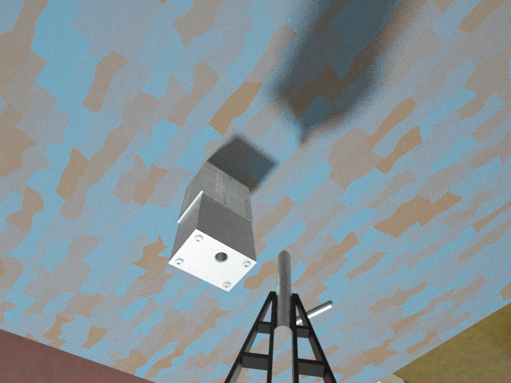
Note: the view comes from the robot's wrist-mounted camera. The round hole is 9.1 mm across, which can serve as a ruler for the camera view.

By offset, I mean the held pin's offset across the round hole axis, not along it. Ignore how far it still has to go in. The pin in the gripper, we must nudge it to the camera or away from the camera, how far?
Away from the camera, 7.8 mm.
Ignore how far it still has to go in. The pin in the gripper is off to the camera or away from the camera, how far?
To the camera, 7.8 mm.
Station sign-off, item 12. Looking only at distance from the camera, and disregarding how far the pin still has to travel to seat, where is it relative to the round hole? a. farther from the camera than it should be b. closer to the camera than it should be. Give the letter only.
b
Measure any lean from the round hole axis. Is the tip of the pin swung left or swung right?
It's swung right.
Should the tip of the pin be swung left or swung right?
It should be swung left.
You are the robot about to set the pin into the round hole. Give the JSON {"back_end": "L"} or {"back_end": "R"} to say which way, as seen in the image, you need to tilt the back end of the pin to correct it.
{"back_end": "R"}
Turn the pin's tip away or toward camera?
toward
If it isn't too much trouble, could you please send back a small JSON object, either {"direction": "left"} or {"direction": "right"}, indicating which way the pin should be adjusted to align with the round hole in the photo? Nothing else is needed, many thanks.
{"direction": "left"}
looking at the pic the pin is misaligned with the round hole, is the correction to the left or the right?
to the left
